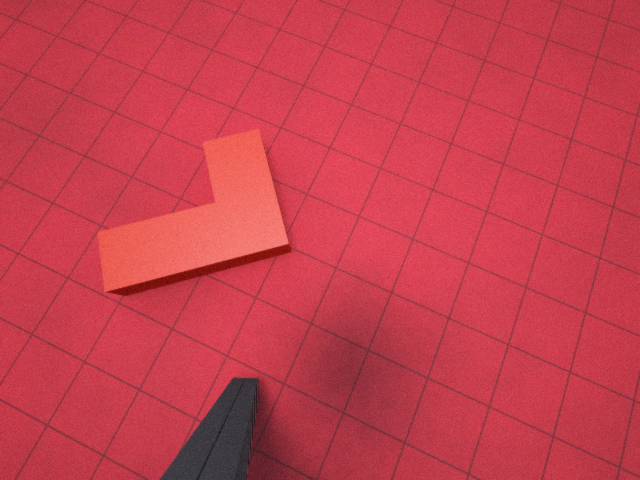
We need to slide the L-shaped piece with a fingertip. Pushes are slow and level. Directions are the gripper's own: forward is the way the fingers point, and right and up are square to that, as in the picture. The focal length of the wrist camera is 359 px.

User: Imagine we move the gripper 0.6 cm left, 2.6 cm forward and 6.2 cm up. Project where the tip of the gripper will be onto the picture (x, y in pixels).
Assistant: (243, 228)

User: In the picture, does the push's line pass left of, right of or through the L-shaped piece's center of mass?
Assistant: Right of it

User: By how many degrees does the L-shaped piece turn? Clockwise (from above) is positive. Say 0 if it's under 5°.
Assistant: -21

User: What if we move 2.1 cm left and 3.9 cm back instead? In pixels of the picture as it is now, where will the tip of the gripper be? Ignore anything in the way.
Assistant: (150, 458)
